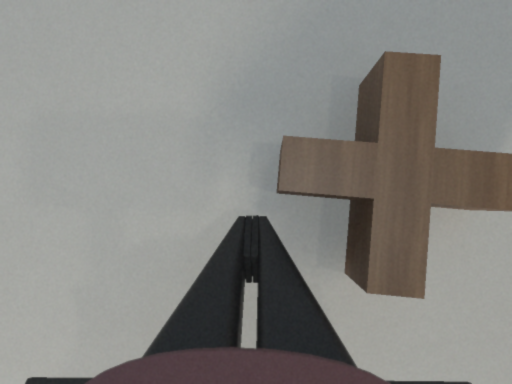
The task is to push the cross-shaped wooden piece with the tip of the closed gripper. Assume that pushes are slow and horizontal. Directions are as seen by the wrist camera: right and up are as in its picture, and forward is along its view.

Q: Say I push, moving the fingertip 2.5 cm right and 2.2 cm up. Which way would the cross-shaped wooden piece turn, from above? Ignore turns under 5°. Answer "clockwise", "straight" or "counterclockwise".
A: clockwise

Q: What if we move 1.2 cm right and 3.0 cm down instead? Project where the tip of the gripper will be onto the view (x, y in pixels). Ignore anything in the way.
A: [284, 305]

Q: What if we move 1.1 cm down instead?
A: [253, 258]

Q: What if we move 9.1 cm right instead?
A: [487, 228]

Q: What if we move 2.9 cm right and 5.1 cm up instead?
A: [328, 96]
